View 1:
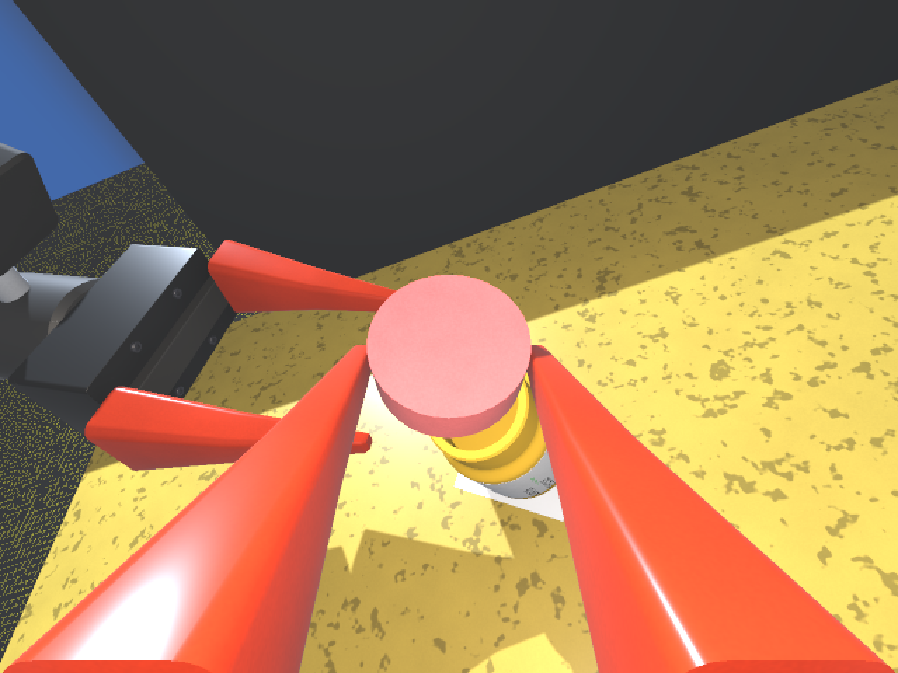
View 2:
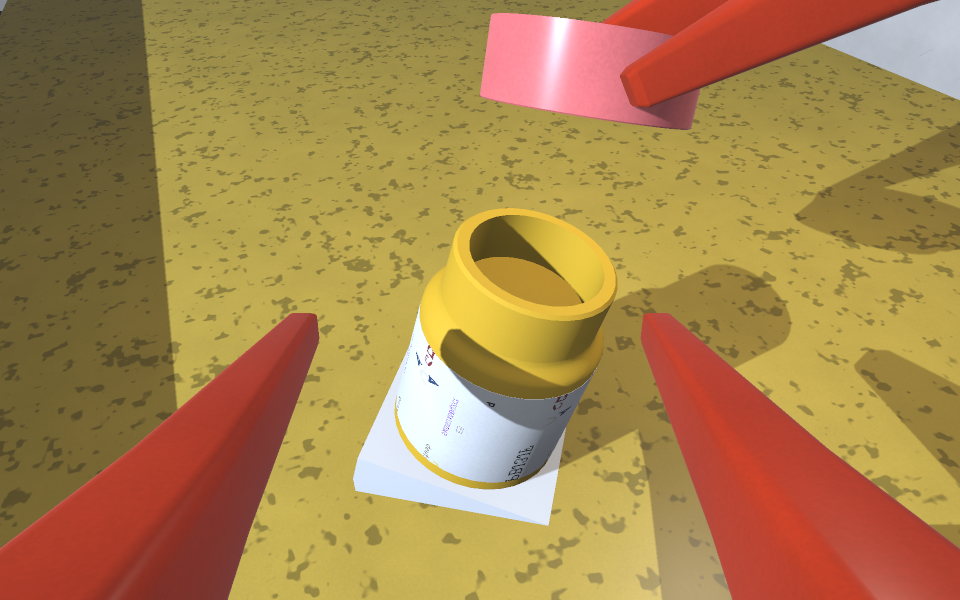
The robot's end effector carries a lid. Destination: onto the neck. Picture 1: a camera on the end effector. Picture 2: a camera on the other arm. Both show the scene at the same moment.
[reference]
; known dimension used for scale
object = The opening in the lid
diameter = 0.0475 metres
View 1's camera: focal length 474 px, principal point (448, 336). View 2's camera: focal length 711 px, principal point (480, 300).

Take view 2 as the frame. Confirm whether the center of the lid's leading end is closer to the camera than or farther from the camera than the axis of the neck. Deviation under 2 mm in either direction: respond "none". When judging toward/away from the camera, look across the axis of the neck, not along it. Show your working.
View 2: leading end at (583, 112), neck at (537, 257)
View 1: leading end at (449, 366), neck at (473, 405)
Let g be the gap along the axis, d the offset away from view 2's camera, and s the offset to the right in view 2
s ≈ -2.1 mm
In view 2 it looks 36.7 mm out along the axis: 0.81 g + 0.58 d = 36.7
In view 1 it looks 15.0 mm out along the axis: 0.47 g - 0.81 d - 0.35 s = 15.0
Solving: g = 40.9 mm, d = 6.1 mm
Answer: farther

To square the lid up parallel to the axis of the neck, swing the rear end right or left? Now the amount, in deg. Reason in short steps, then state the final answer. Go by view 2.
Leading end at (583, 112)
10 mm back along its center line: (591, 69)
If it were straight, that would be at (598, 73)
The difference has a component of 7.8 px left
At about 4.26 px/mm, that's 7.8 / 4.26 = 1.8 mm
Its rear end leans asin(1.8 / 10) = 10° that way, so its leading end points right
Answer: right, 10°

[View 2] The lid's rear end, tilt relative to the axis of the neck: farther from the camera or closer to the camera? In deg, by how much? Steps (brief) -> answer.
If it were straight, the lid would be seen about 66° from end-on
It's seen about 88° from end-on
Its rear end leans 88 - 66 = 22° farther from the camera, so its leading end points closer to the camera
Answer: farther, 22°
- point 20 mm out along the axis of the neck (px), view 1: (455, 388)
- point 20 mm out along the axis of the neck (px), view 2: (560, 197)
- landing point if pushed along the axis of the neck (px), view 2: (534, 243)
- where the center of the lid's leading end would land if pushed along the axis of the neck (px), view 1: (488, 403)
